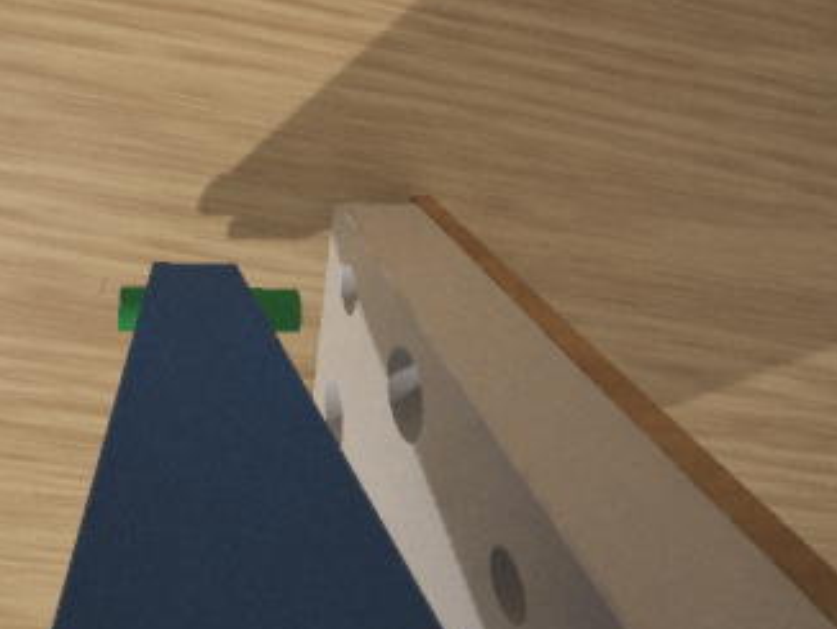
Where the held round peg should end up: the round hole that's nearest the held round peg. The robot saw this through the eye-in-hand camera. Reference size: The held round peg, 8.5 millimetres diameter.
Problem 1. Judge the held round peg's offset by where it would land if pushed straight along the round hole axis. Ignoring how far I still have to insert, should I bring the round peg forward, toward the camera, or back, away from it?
I should bring it back.

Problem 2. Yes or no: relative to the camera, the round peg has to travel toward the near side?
No

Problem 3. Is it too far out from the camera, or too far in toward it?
Too far in toward the camera, 3.7 mm.

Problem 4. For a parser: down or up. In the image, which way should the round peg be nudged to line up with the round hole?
up
